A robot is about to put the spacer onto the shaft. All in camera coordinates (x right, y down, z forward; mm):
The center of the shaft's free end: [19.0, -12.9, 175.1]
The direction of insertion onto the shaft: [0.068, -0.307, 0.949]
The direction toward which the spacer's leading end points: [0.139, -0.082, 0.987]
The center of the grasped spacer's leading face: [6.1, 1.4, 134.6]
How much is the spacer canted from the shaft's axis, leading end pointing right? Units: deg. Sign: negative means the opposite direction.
4
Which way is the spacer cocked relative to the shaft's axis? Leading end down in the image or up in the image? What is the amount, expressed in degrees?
down, 13°
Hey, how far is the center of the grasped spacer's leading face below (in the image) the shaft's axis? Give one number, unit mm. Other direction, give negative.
1.1
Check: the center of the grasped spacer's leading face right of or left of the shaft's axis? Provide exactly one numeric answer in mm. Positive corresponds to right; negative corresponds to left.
-9.9
